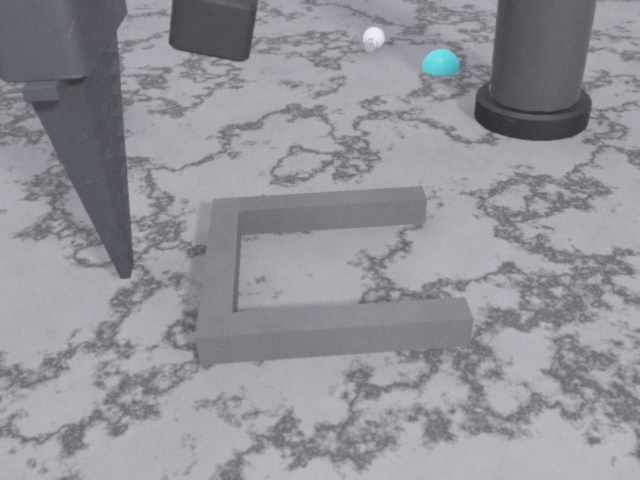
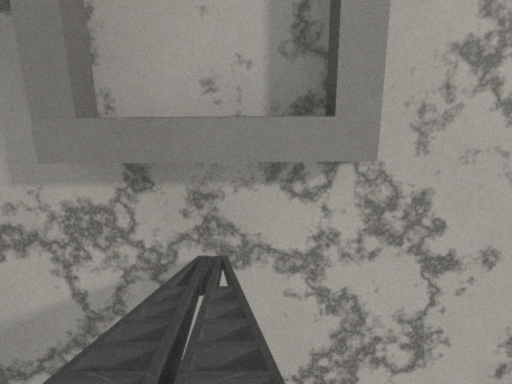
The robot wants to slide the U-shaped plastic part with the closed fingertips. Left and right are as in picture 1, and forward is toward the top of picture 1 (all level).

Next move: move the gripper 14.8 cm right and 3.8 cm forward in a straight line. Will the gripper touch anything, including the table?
Yes.
